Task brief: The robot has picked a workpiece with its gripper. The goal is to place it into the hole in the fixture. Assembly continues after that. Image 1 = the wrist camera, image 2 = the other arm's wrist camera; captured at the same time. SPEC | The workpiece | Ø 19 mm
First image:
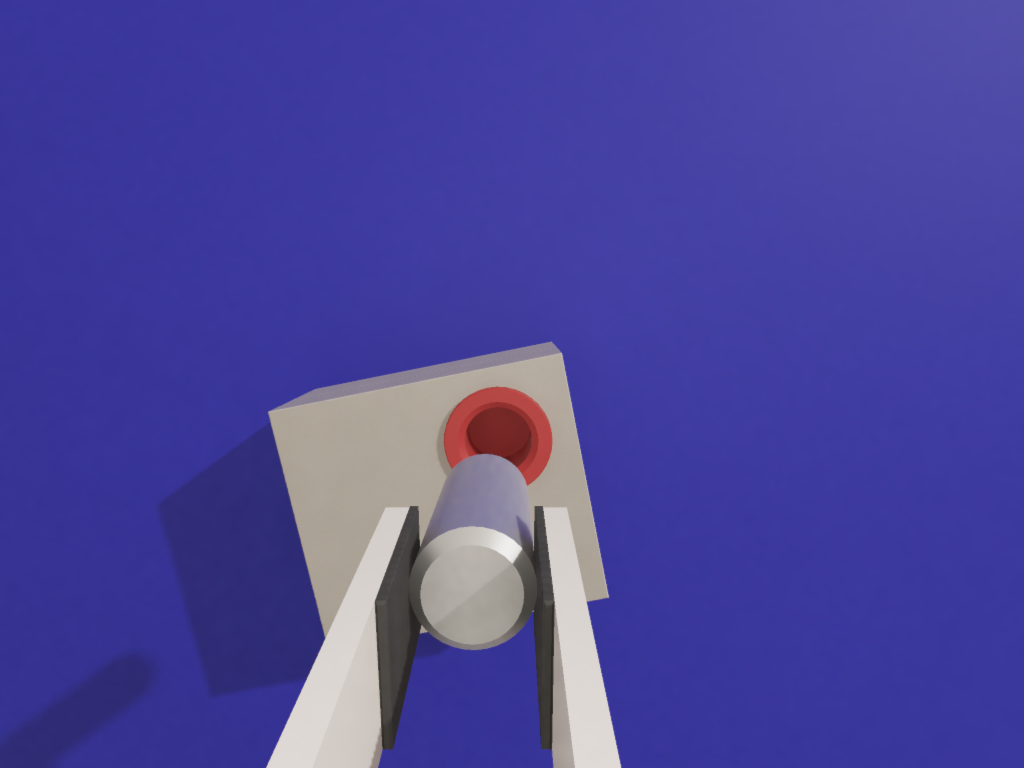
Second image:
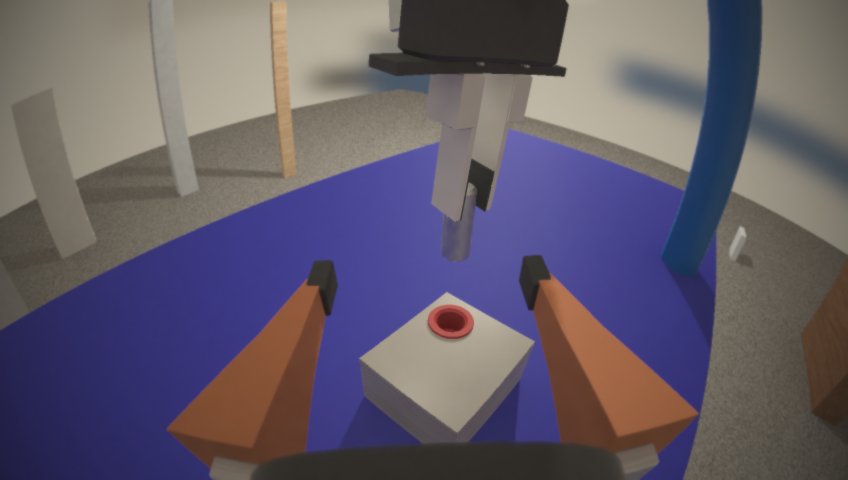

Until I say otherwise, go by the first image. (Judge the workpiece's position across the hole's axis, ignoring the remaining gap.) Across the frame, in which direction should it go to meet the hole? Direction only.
right
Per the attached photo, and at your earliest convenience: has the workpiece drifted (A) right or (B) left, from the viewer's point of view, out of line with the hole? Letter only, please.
B
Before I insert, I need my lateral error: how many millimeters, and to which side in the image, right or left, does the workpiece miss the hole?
2 mm, left
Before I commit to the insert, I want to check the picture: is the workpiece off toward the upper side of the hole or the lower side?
It's off toward the upper side in the picture.
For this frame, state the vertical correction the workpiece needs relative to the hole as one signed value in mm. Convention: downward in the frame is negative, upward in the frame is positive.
-2 mm
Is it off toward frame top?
Yes
